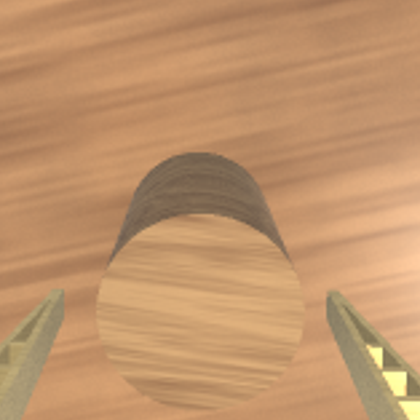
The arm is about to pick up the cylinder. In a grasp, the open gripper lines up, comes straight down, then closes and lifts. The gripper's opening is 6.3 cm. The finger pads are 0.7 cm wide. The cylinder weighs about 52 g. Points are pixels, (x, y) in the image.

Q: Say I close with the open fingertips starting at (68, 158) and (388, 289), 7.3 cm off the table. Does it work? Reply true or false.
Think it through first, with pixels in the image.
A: Way in: clear.
Between the pads: nothing. They close 0.9 cm short of it.
Answer: false
